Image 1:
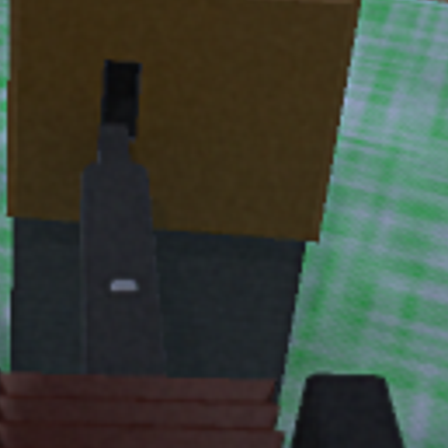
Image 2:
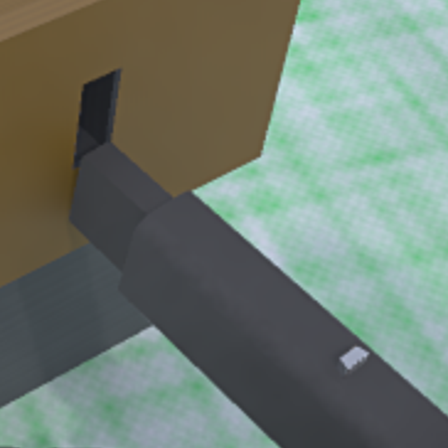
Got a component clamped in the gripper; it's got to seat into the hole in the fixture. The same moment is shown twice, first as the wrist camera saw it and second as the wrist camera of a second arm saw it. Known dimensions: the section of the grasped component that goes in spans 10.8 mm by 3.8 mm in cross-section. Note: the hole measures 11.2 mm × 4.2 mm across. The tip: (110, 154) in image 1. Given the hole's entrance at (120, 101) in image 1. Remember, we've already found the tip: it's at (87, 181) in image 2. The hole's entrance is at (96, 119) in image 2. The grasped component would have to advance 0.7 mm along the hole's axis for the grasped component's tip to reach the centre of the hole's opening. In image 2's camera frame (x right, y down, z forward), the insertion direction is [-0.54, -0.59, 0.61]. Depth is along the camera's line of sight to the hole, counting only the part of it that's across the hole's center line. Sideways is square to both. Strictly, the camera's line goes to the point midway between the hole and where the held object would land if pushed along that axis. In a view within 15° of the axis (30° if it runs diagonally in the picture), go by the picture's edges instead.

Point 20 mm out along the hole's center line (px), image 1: (112, 182)
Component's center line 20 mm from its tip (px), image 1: (115, 252)
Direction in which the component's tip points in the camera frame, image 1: [0.02, -0.57, 0.82]
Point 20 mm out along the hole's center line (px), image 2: (226, 238)
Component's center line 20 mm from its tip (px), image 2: (221, 304)
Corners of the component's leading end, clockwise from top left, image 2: (82, 156), (107, 141), (92, 204), (68, 218)
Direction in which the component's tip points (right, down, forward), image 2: [-0.60, -0.61, 0.51]
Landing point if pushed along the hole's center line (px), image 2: (83, 177)
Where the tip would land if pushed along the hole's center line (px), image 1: (111, 152)
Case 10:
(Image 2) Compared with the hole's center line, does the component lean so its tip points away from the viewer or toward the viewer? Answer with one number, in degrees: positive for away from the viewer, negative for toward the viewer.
-7
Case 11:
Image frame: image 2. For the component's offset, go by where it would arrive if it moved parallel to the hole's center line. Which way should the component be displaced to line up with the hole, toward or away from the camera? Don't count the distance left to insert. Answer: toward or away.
toward
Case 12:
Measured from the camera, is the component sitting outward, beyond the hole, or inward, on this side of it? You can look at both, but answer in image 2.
Outward
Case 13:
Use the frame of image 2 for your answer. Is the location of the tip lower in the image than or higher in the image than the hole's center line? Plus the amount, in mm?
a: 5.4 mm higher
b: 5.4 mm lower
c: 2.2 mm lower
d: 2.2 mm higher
b
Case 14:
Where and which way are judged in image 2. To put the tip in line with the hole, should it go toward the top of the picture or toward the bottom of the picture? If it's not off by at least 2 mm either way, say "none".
Up
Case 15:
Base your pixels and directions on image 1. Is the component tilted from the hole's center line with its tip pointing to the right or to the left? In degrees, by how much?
5° left
